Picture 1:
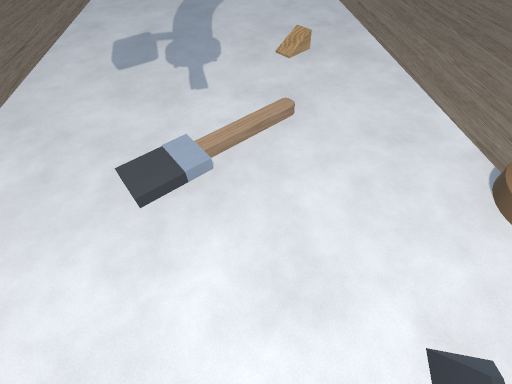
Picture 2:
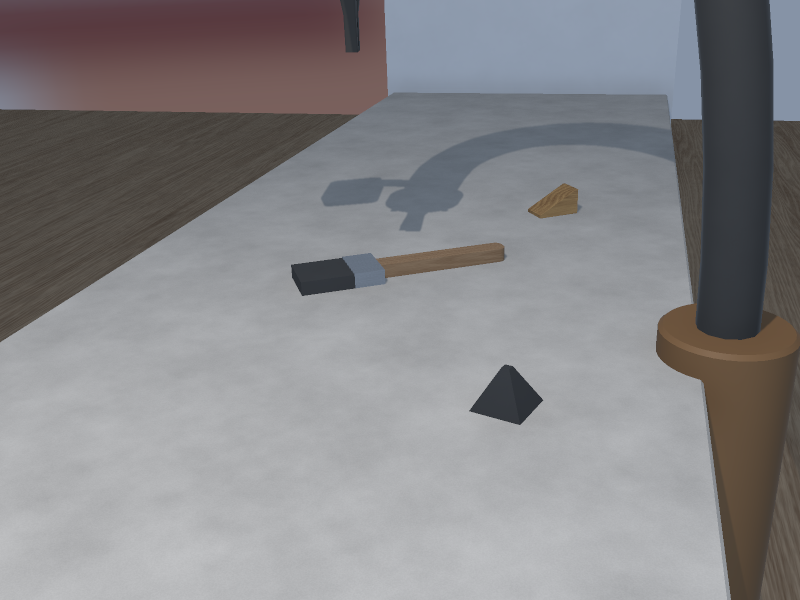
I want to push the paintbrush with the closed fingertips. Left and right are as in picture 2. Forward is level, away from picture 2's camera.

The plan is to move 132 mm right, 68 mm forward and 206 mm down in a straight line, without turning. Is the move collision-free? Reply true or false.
false
